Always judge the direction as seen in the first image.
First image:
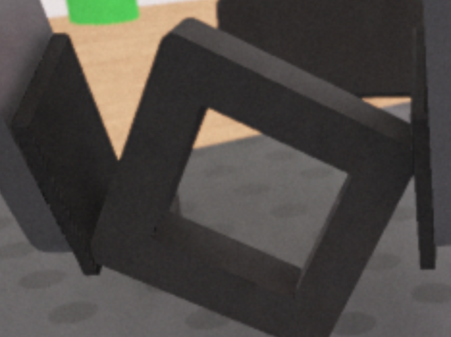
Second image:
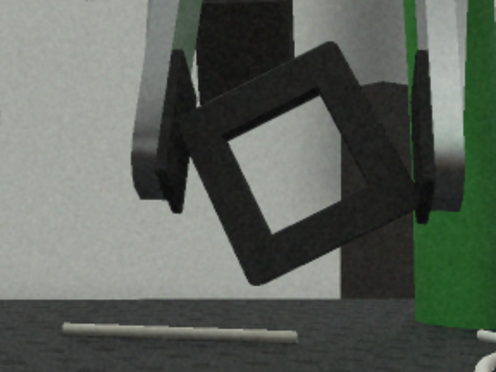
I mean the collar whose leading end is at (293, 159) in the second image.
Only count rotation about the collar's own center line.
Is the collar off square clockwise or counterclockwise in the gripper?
Clockwise
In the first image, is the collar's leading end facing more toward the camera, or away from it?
Away
